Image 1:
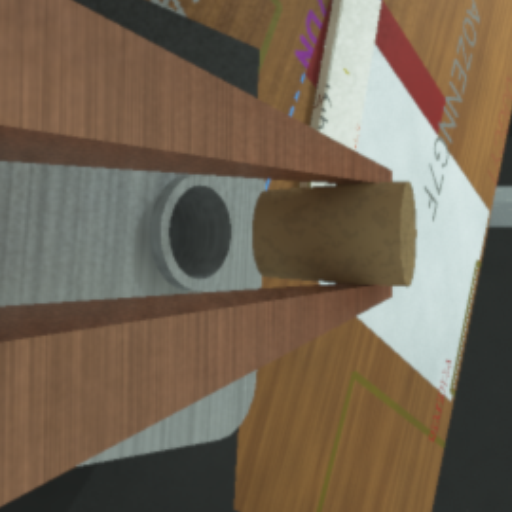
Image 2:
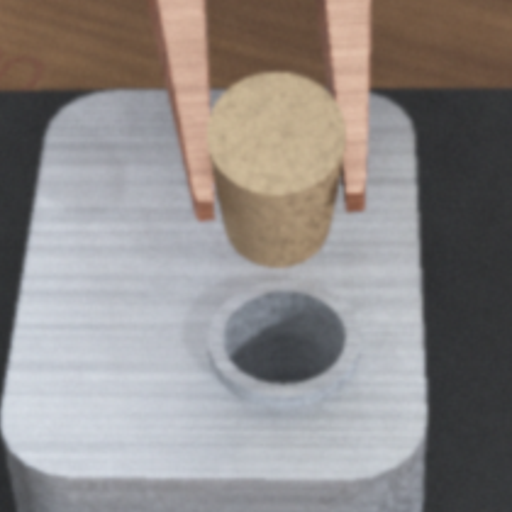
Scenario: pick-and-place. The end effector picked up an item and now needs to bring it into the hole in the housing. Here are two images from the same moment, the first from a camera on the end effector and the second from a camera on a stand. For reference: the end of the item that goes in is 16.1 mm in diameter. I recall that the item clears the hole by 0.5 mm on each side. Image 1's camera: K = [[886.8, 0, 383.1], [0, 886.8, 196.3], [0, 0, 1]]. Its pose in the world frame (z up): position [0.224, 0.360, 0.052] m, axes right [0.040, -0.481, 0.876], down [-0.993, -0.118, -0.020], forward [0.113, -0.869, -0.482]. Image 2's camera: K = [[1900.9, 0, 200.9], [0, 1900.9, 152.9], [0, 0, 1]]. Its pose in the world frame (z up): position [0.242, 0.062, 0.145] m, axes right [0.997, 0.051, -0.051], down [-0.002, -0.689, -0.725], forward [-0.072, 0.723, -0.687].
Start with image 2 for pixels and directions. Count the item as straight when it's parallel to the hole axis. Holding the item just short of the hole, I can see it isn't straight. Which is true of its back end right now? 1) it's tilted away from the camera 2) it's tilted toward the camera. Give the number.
2
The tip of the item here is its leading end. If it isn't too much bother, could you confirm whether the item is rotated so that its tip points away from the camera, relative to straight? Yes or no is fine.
Yes
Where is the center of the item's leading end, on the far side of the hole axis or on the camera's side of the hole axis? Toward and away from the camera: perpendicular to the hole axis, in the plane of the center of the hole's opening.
Far side
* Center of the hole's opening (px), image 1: [201, 232]
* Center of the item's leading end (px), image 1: [265, 233]
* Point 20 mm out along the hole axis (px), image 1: [292, 232]
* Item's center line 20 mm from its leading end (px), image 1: [384, 233]
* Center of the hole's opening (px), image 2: [284, 336]
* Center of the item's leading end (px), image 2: [277, 219]
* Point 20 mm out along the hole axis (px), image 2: [281, 236]
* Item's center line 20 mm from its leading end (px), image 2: [276, 148]
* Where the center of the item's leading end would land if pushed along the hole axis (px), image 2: [280, 309]
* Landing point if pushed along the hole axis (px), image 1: [182, 233]
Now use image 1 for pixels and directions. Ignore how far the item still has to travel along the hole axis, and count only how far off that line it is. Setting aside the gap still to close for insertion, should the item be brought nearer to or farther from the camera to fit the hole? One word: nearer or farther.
farther
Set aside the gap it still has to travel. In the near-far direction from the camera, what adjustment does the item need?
Move it farther from the camera.
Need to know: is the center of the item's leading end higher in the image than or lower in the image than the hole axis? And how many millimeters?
Lower, 0.2 mm
